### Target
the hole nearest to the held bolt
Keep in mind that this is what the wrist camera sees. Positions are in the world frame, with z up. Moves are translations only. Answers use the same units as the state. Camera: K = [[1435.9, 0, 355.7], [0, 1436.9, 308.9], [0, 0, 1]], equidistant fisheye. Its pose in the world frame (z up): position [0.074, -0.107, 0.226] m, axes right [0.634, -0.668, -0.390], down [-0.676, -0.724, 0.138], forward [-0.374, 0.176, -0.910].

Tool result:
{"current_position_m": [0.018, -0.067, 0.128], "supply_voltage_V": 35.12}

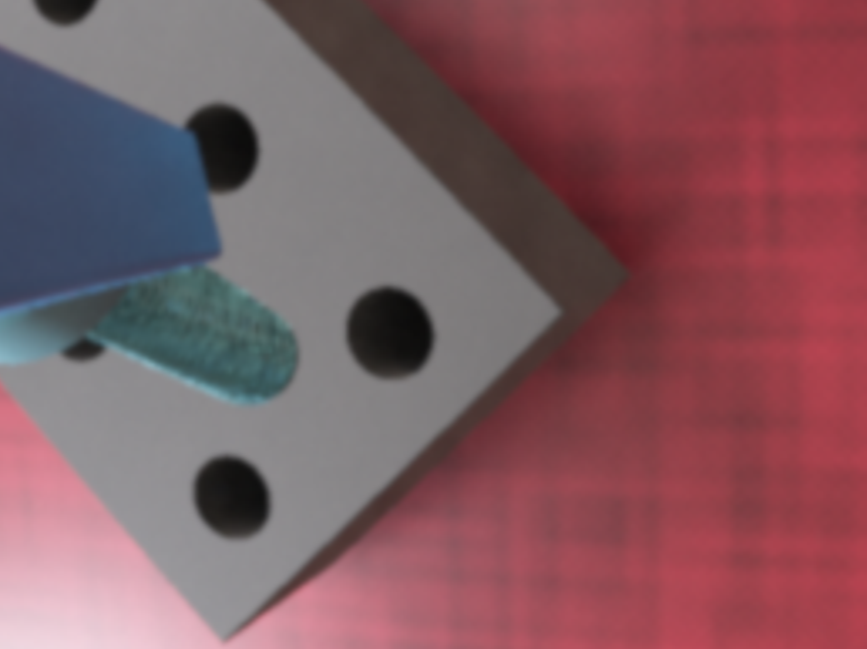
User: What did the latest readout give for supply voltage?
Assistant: 35.12 V
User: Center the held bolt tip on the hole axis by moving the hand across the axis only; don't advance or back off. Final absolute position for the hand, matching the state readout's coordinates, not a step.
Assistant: [0.019, -0.071, 0.128]
